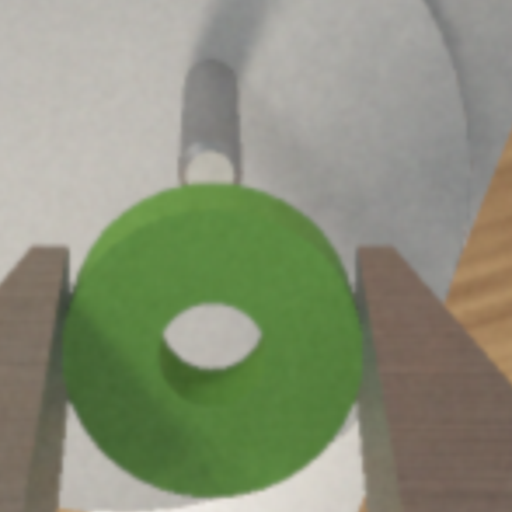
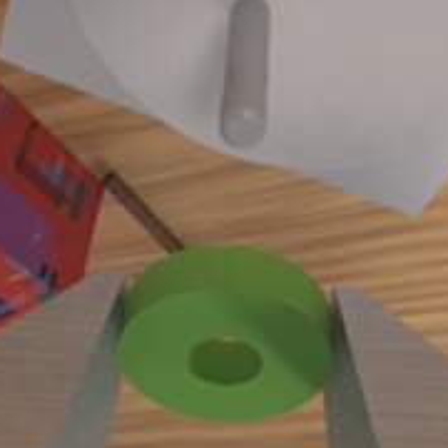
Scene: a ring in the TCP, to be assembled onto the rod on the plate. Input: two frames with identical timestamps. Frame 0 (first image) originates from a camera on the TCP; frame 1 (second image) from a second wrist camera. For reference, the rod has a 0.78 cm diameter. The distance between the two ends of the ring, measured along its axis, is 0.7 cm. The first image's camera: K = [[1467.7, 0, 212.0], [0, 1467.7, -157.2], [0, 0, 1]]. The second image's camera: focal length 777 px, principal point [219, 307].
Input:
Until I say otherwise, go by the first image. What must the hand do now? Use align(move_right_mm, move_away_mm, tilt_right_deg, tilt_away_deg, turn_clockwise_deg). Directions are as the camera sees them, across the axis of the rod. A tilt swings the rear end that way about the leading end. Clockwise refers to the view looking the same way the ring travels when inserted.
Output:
align(-0.3, -0.1, 0, 0, 0)
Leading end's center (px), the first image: [212, 319]
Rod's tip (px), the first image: [210, 175]
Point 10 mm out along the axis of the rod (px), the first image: [210, 204]
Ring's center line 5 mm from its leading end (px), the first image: [212, 343]
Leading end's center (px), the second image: [227, 317]
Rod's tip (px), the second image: [242, 132]
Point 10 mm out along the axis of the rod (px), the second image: [239, 171]
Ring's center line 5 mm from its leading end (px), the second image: [225, 347]
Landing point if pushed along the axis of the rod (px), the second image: [240, 132]
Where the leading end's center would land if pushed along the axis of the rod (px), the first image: [212, 175]
